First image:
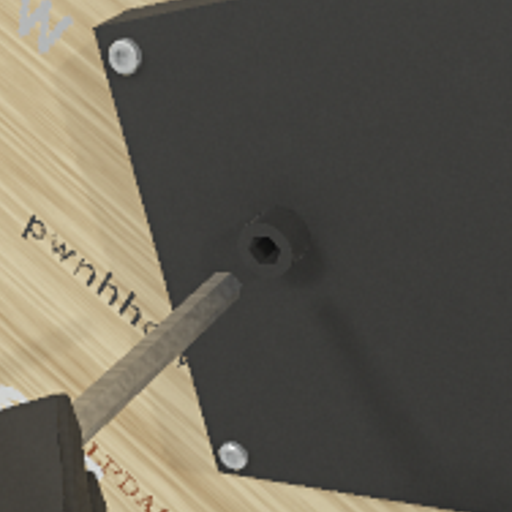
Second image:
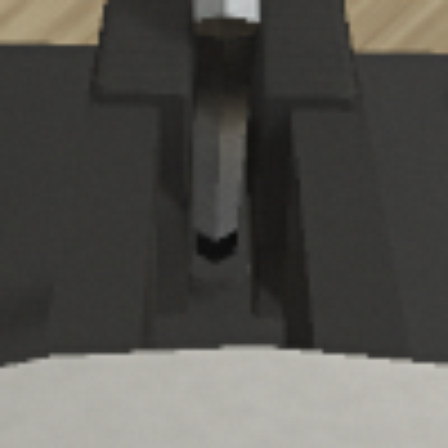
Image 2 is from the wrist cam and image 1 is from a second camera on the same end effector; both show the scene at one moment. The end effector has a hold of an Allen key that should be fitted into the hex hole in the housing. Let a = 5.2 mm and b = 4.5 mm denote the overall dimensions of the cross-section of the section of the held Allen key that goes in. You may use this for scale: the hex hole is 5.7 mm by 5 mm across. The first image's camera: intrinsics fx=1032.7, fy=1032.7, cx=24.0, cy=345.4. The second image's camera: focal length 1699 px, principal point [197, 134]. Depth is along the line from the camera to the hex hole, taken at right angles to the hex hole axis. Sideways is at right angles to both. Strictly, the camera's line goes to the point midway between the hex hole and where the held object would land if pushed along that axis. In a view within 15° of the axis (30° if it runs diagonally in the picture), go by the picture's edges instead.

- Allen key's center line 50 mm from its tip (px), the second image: [222, 82]
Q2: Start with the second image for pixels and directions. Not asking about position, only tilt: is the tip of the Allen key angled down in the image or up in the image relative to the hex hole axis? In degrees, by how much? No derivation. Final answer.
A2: 0°
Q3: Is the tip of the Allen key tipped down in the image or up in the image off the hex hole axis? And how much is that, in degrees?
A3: 0°
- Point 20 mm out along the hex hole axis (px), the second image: [218, 200]
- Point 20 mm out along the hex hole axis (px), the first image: [200, 309]
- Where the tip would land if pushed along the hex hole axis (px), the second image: [214, 241]
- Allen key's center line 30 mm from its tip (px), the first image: [119, 386]
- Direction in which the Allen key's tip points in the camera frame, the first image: [0.62, -0.50, 0.61]
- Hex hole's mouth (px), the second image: [215, 240]
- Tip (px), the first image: [228, 284]
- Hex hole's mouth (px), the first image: [264, 250]
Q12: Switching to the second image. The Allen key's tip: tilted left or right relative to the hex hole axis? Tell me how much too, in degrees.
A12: 0°
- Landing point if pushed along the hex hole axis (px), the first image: [264, 250]
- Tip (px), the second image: [216, 218]
